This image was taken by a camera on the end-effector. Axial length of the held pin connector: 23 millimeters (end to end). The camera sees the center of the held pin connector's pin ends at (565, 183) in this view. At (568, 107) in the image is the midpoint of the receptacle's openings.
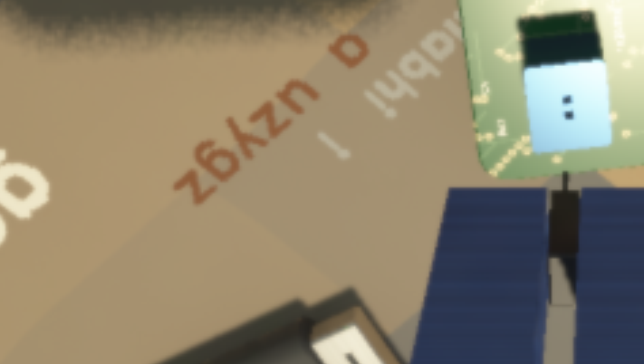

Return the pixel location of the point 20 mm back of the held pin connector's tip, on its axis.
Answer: (564, 267)
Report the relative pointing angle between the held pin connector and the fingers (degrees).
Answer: 4 deg
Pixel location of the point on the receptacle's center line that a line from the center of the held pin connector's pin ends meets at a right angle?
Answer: (576, 215)
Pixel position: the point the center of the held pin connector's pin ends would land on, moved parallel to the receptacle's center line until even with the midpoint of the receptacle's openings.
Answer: (559, 78)
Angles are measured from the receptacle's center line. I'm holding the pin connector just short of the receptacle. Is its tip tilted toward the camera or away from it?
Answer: Away from the camera.
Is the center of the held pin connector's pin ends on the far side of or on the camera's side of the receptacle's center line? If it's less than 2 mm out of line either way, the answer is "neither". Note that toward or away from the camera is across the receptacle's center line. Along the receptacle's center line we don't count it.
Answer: Camera's side
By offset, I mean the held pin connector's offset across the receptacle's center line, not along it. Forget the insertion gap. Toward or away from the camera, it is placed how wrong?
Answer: Too much toward the camera
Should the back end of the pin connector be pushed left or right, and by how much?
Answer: Right, 2°
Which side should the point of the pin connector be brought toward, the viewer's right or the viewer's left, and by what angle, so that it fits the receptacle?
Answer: The viewer's left, 2°
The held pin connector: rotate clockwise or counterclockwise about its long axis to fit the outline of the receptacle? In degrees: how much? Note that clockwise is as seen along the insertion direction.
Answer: Can't tell exactly from this view: probably between 15 deg clockwise and 17 deg counterclockwise. I'd look again from closer, or from another side.
